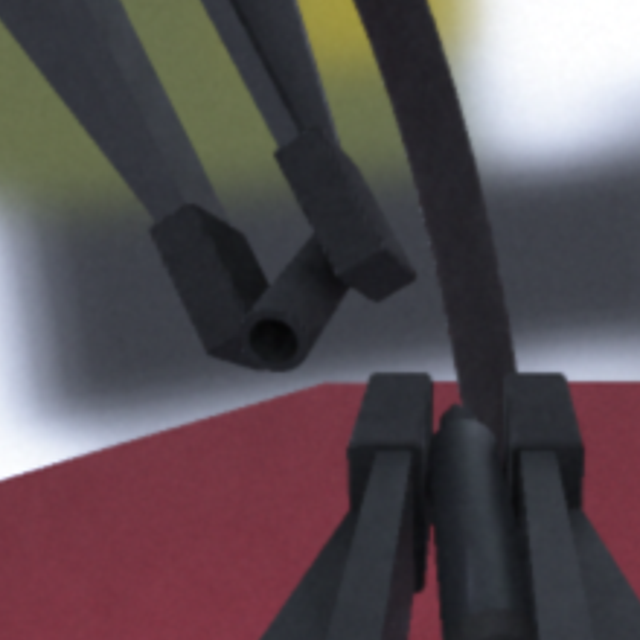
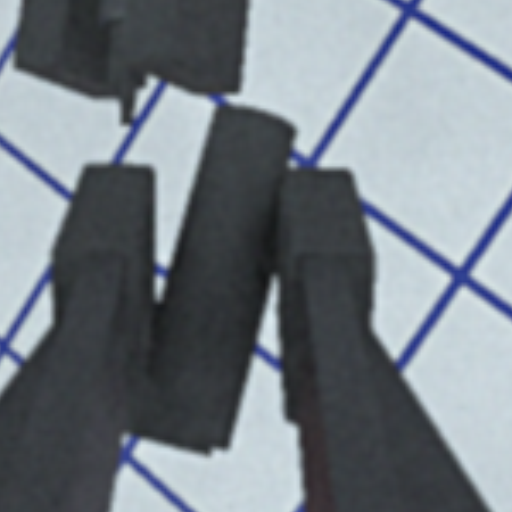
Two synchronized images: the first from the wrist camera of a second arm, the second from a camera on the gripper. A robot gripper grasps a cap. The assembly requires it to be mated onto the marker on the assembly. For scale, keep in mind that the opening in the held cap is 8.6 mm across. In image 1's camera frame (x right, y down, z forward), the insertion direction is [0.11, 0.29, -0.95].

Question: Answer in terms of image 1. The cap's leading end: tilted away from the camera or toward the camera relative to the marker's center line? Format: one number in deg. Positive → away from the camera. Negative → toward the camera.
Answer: 9
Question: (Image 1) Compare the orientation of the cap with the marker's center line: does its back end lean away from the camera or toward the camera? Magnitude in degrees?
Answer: 9 degrees toward
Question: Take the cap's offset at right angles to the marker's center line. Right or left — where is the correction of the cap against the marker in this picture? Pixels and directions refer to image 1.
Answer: Right
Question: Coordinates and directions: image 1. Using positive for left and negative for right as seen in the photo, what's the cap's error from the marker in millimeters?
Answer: +32 mm
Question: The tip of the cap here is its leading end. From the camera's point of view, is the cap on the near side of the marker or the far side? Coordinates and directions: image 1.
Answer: The near side.
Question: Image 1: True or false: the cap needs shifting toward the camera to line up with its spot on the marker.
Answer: False
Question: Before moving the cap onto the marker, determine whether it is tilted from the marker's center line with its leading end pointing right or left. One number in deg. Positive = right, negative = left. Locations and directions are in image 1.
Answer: -11
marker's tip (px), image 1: [455, 409]
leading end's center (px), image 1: [273, 340]
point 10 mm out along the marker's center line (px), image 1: [452, 388]
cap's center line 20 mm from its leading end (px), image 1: [306, 294]
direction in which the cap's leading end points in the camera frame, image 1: [-0.10, 0.42, -0.90]
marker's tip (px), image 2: [126, 125]
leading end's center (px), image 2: [256, 118]
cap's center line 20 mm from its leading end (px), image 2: [218, 256]
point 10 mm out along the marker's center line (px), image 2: [123, 185]
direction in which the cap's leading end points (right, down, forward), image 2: [0.25, -0.93, 0.27]
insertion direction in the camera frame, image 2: [0.01, -0.97, 0.25]
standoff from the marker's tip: 5 mm
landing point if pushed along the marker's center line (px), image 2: [256, 85]
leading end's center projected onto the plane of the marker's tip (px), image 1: [269, 350]
